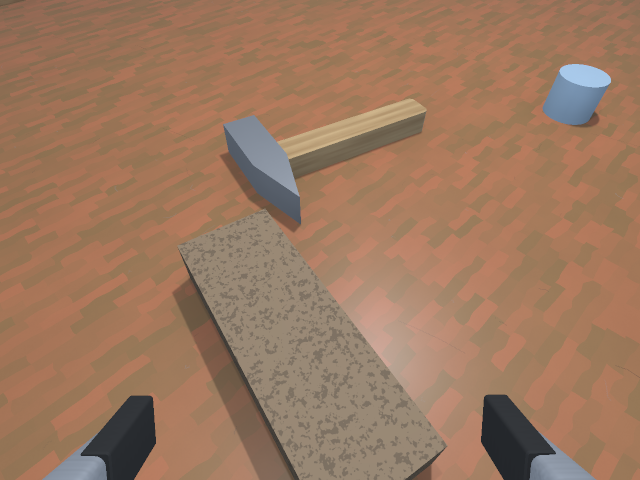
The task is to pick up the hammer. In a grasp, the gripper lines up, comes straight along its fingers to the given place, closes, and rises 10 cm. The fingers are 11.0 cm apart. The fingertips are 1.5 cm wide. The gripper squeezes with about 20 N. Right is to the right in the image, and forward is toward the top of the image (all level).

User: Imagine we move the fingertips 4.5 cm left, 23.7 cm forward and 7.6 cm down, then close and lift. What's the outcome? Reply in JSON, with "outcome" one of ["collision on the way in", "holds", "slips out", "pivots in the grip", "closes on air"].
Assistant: {"outcome": "holds"}

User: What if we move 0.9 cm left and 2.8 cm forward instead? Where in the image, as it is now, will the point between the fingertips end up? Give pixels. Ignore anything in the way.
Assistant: [295, 341]

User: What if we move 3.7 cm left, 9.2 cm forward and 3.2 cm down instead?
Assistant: [250, 261]

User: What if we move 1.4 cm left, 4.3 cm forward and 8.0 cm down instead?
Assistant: [294, 384]

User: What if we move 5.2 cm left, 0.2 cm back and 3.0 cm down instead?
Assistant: [184, 450]

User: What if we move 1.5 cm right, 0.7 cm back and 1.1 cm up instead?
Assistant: [368, 431]

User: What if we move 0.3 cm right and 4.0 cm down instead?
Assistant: [327, 450]
